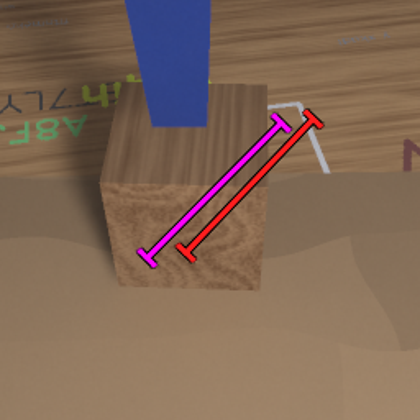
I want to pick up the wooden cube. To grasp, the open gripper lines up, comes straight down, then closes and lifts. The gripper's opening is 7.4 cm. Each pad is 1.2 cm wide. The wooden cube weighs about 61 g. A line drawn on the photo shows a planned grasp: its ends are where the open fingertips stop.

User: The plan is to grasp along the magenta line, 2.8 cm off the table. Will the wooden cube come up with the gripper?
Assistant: Yes
